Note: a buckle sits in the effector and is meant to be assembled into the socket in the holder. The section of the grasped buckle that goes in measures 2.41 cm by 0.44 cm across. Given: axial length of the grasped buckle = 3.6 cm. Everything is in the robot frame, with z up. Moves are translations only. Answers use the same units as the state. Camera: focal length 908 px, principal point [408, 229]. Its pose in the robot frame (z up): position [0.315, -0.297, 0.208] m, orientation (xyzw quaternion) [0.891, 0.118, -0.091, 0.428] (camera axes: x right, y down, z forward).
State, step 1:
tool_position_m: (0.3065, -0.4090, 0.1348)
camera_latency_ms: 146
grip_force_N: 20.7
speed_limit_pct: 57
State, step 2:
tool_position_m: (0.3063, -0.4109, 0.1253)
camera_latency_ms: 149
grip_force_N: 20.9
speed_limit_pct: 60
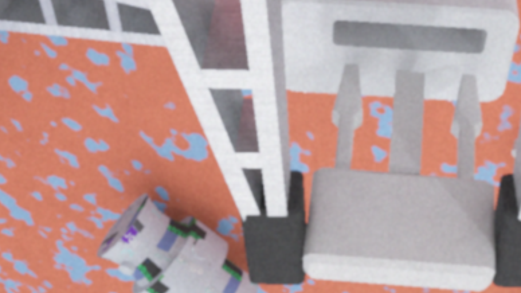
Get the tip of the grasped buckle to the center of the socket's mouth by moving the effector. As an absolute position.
(0.3048, -0.4047, 0.1230)
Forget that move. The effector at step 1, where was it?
(0.3065, -0.4090, 0.1348)
